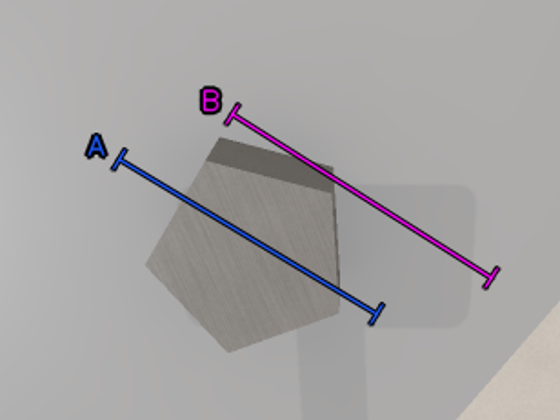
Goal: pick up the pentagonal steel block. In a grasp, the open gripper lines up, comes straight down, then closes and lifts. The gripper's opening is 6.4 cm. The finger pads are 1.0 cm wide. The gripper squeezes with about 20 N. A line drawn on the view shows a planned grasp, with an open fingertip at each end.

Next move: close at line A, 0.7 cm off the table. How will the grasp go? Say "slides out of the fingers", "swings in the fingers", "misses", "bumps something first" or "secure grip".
secure grip
